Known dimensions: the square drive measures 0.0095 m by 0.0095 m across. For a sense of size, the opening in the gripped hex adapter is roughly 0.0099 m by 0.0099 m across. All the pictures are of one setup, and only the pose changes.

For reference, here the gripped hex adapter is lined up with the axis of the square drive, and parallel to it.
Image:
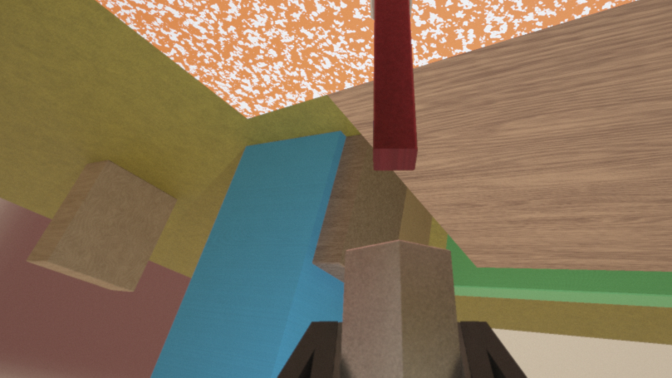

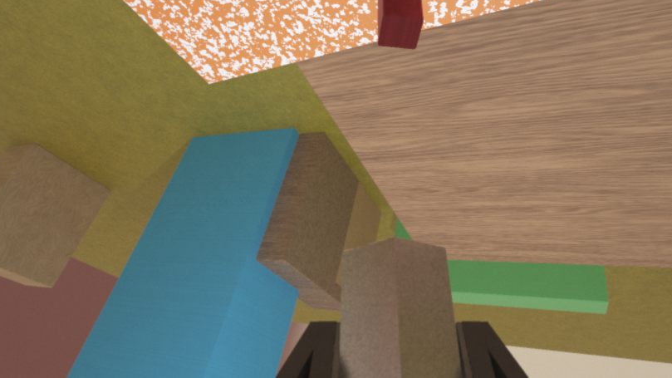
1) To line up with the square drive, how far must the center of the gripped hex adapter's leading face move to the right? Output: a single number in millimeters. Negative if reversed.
+3

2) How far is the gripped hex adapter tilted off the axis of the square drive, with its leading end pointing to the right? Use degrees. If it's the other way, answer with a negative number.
-1.4

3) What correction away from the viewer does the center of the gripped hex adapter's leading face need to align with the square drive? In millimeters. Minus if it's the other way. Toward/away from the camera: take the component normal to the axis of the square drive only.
-12

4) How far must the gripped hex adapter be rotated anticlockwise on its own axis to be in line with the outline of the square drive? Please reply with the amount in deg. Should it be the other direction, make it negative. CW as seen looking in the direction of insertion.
-9.3

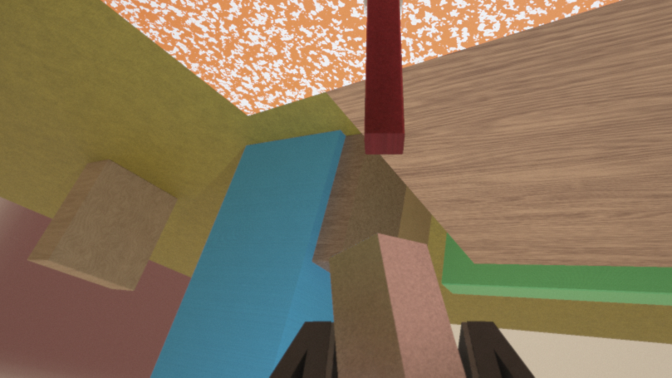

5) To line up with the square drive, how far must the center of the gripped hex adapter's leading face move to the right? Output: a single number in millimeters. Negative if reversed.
+1

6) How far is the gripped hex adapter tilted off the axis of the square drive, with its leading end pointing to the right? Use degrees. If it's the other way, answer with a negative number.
-9.0

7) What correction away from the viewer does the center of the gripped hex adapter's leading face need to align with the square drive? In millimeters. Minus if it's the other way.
+1

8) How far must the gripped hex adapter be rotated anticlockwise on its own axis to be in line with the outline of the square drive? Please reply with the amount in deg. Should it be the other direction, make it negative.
0.0

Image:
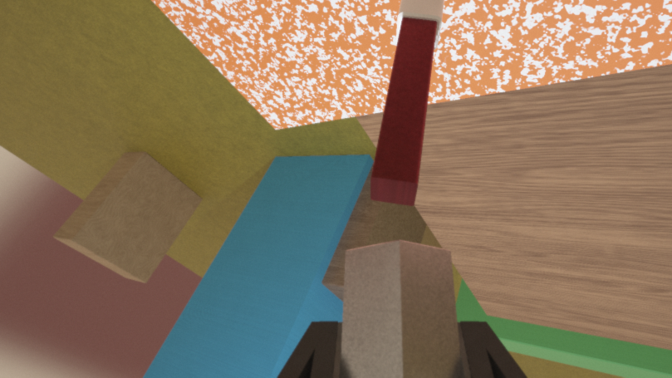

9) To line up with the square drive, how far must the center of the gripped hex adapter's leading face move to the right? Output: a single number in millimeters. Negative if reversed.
-3

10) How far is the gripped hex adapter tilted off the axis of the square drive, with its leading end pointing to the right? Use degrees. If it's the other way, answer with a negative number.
-8.9

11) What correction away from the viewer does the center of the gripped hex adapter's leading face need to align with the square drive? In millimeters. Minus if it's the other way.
-2

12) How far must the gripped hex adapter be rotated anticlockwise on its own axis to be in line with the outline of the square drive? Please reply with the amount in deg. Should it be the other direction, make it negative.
-0.9

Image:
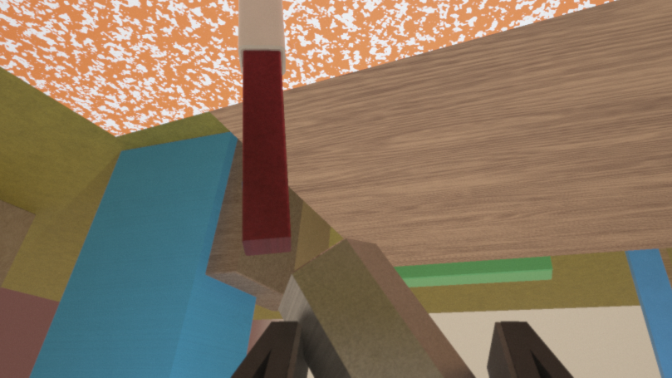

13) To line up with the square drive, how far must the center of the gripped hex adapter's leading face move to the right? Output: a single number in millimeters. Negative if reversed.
-11

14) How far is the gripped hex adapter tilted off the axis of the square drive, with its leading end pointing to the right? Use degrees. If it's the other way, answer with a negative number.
-23.8

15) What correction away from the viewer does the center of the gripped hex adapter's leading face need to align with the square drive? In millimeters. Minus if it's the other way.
+5

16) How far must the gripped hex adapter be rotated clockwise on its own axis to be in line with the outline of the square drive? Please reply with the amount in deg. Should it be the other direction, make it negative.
-17.3

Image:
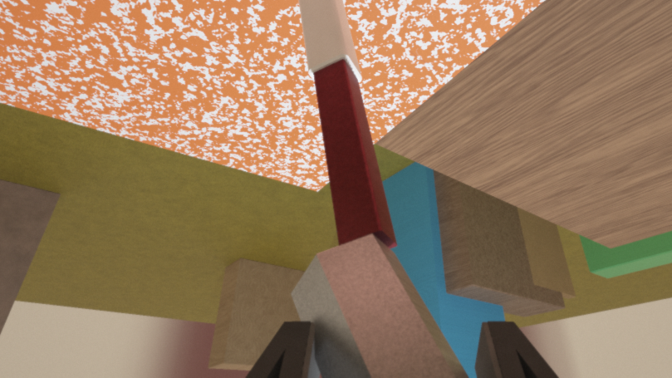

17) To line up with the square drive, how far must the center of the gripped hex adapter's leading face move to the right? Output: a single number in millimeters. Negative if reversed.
+6

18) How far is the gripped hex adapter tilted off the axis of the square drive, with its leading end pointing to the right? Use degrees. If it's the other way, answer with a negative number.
-15.6

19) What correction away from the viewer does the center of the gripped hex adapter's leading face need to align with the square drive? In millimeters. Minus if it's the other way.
0

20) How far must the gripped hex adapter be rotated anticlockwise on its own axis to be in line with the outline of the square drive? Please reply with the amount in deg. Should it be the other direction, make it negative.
-0.9

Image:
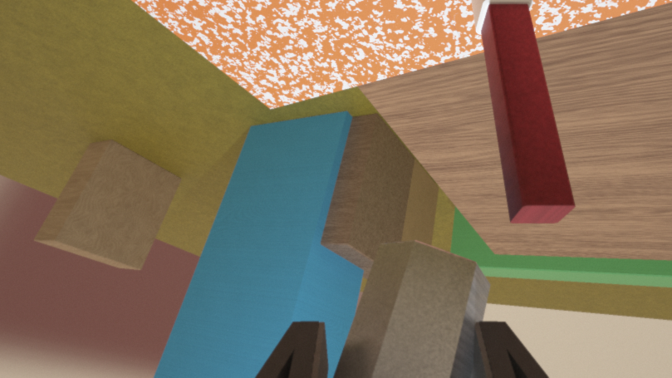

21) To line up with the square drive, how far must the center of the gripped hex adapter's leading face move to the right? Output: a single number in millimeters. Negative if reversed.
+21

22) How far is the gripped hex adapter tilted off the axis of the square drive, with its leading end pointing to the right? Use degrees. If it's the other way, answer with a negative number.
+18.4

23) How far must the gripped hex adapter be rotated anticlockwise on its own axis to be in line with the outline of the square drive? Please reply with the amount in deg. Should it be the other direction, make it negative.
-25.2

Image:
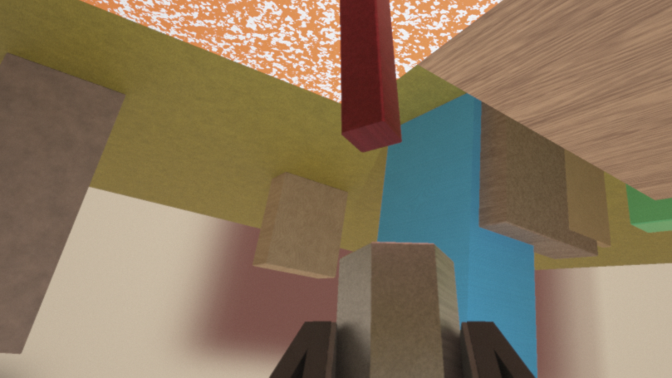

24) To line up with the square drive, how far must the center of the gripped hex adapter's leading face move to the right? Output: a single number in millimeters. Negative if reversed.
-3

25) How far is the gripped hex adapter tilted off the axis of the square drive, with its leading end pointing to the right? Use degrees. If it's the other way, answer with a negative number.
+2.8

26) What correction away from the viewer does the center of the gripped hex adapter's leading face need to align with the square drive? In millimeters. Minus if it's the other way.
-8

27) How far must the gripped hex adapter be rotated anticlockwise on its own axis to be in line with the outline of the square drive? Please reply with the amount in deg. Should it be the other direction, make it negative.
-0.6
